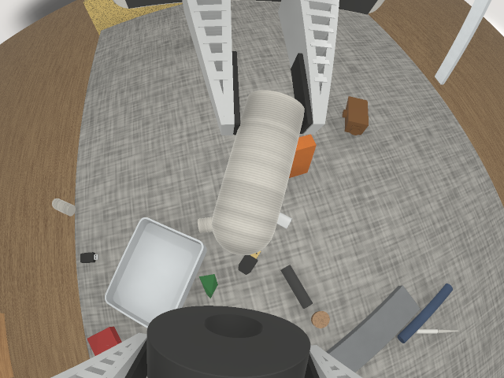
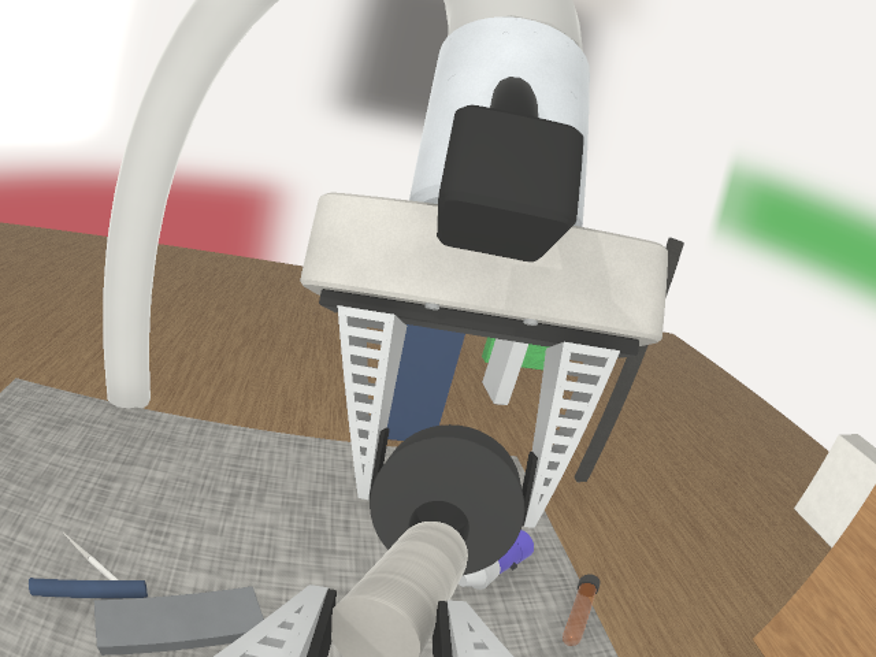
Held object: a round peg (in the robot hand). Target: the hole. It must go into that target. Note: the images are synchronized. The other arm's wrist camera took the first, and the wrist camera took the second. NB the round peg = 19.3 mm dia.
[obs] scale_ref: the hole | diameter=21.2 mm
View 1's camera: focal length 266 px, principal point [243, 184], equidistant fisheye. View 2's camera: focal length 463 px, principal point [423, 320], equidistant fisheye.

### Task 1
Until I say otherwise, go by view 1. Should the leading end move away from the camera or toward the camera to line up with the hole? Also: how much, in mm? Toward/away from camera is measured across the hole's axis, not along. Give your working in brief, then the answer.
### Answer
View 1: leading end at [235, 253], hole at [233, 325]
View 2: leading end at [440, 541], hole at [438, 528]
Let g be the gap along the axis, d the offset away from view 1's camera, and s the offset to the right in view 1
s ≈ -1.8 mm
In view 1 it looks 21.6 mm out along the axis: 0.92 g + 0.4 d = 21.6
In view 2 it looks 3.8 mm out along the axis: 0.44 g + 0.9 d + 0.02 s = 3.8
Solving: g = 27.5 mm, d = -9.2 mm
=> Away, 9.2 mm

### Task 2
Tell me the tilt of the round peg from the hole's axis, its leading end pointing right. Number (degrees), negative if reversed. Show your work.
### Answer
Leading end at [235, 253]
30 mm back along its center line: [261, 159]
If it were straight, that would be at [245, 156]
The difference has a component of 16.6 px right
At about 3.22 px/mm, that's 16.6 / 3.22 = 5.2 mm
Its tail end leans asin(5.2 / 30) = 10° that way, so its leading end points left
=> -10

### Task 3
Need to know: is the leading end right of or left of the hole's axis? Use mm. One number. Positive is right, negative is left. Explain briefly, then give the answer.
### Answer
Leading end at [235, 253], hole at [233, 325]
Gap along the axis ≈ 27.7 mm
Pushed straight in, it lands at [227, 335]
Its miss has a component of 5.3 px left
Scale that way ≈ 2.98 px/mm
Offset = 5.3 / 2.98 = 1.8 mm
=> -1.8
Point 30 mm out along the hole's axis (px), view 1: [241, 243]
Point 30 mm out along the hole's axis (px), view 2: [427, 571]
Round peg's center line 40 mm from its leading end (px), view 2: [389, 615]
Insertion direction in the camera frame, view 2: [0.14, 0.00, 0.99]
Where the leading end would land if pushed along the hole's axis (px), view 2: [449, 505]
